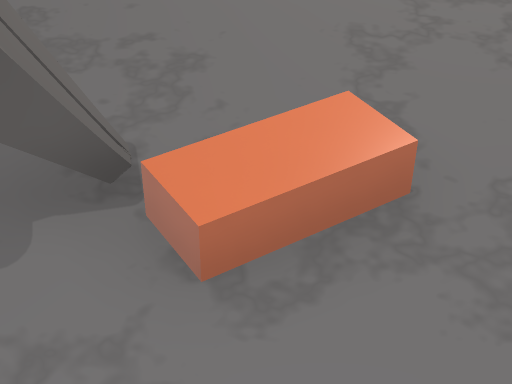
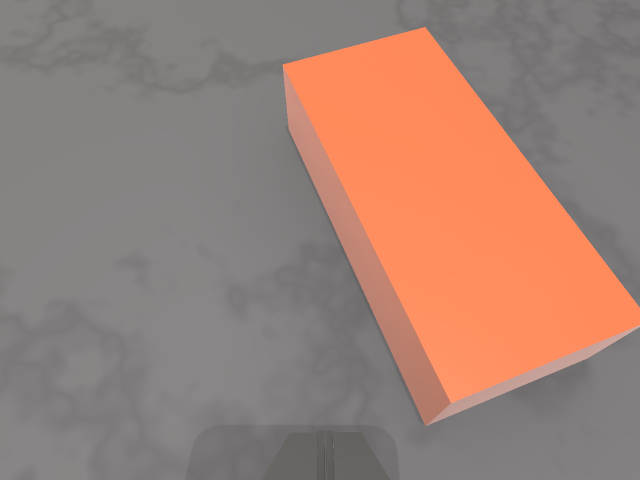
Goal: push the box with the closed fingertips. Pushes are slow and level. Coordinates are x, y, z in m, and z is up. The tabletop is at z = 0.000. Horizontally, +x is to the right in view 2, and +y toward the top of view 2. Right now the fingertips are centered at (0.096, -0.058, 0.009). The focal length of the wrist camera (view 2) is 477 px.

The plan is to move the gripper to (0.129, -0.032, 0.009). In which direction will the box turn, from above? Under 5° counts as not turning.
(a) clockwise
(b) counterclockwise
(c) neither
b

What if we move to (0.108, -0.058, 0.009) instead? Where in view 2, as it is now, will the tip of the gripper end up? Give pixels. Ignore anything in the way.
(381, 455)
